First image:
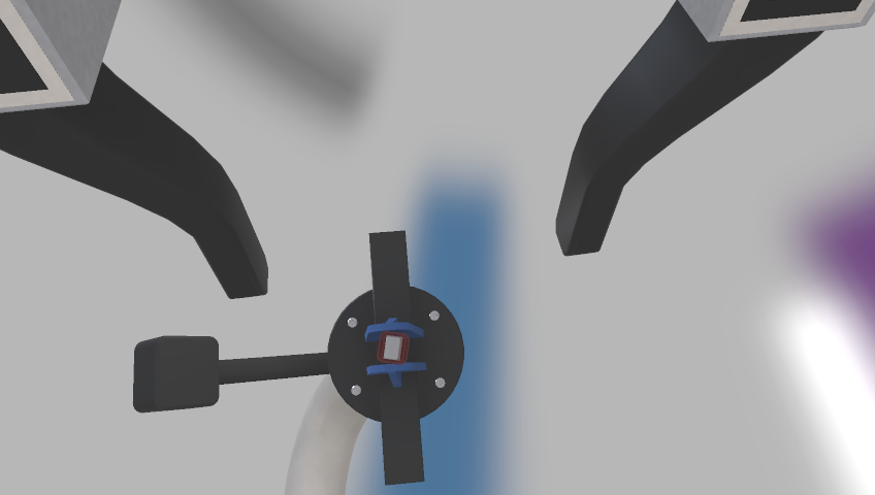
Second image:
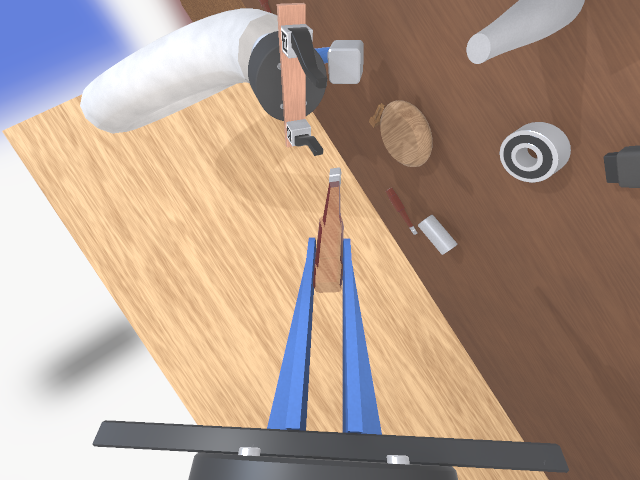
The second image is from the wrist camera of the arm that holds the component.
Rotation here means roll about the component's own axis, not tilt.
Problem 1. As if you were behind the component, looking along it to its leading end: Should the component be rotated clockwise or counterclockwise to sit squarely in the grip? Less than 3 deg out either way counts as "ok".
Clockwise
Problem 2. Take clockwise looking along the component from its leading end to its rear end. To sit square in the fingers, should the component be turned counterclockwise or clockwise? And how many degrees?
12 deg counterclockwise
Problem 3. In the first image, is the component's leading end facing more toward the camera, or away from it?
Toward
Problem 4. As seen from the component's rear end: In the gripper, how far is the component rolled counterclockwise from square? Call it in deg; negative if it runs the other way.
12
